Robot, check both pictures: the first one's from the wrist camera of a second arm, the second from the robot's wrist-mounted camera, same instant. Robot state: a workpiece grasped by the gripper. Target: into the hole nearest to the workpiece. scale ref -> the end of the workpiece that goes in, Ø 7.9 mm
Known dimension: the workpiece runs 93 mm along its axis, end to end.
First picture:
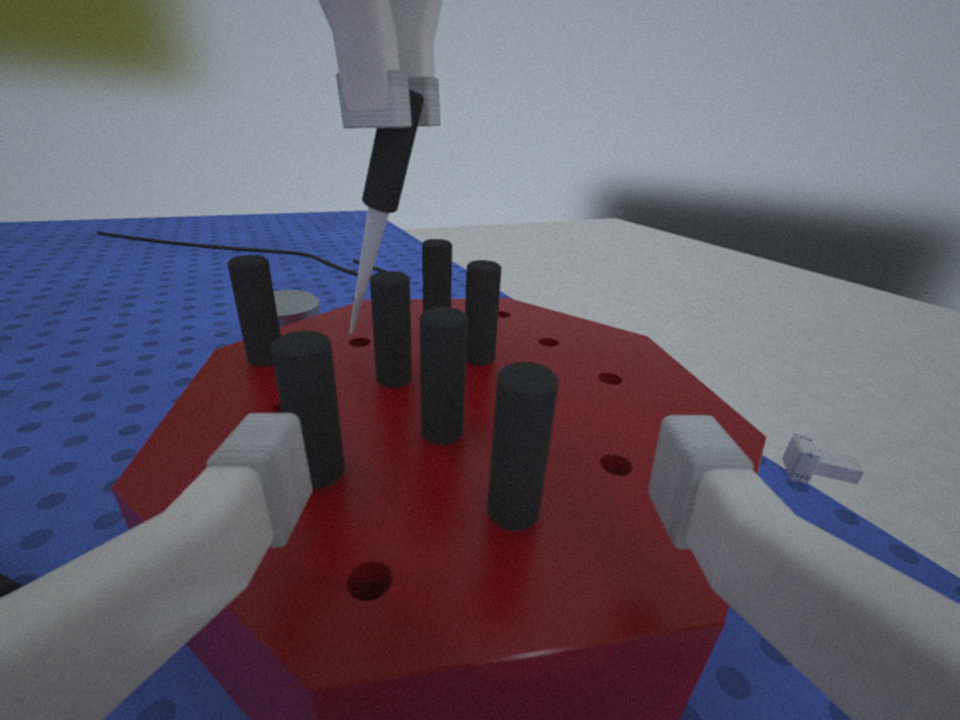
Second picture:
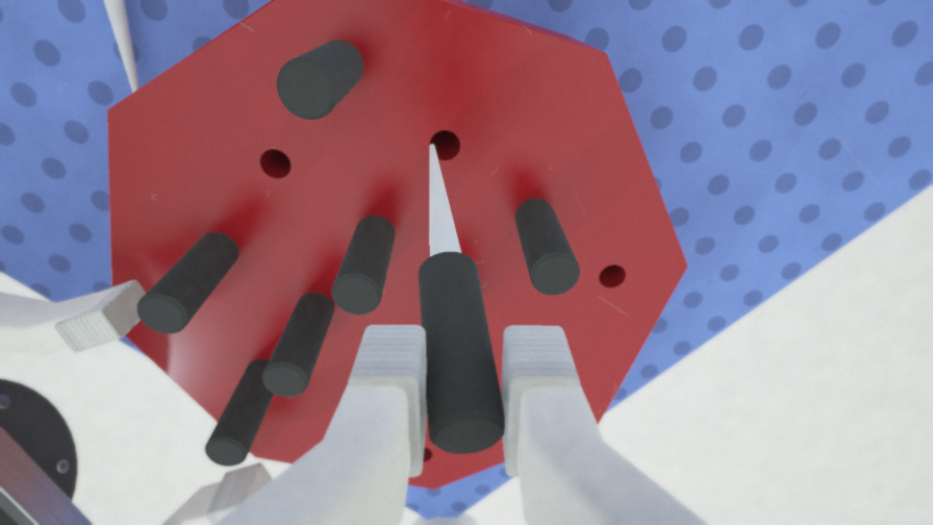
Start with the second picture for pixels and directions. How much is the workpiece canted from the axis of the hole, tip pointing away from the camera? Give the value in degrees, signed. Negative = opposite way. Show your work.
If it were straight, the workpiece would be seen about 16° from end-on
It's seen about 30° from end-on
Its rear end leans 30 - 16 = 14° away from the camera, so its tip points toward the camera
Final answer: -14
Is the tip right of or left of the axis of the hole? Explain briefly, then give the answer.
Tip at (431, 146), hole at (444, 145)
Gap along the axis ≈ 5.7 mm
Pushed straight in, it lands at (432, 141)
Its miss has a component of 12.6 px left
Scale that way ≈ 3.27 px/mm
Offset = 12.6 / 3.27 = 3.9 mm
Final answer: Left
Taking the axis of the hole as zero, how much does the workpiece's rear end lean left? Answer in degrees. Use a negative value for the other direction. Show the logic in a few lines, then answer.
Tip at (431, 146)
50 mm back along its center line: (446, 260)
If it were straight, that would be at (423, 212)
The difference has a component of 26.9 px right
At about 4.58 px/mm, that's 26.9 / 4.58 = 5.9 mm
Its rear end leans asin(5.9 / 50) = 7° that way, so its tip points left
Final answer: -7
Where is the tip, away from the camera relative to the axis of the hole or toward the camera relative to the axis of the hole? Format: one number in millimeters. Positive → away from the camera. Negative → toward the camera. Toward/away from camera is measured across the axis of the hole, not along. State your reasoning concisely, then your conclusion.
The second picture: tip at (431, 146), hole at (444, 145)
The first picture: tip at (351, 332), hole at (359, 342)
Let g be the gap along the axis, d the offset away from the second picture's camera, and s the offset to the right in the second picture
s ≈ -3.9 mm
In the second picture it looks 0.5 mm out along the axis: 0.27 g + 0.96 d + 0.04 s = 0.5
In the first picture it looks 4.1 mm out along the axis: 0.91 g - 0.27 d + 0.33 s = 4.1
Solving: g = 5.7 mm, d = -0.9 mm
Final answer: -0.9
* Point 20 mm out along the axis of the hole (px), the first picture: (356, 298)
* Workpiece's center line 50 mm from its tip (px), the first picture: (377, 216)
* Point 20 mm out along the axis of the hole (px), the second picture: (444, 165)
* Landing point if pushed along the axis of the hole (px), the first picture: (352, 345)
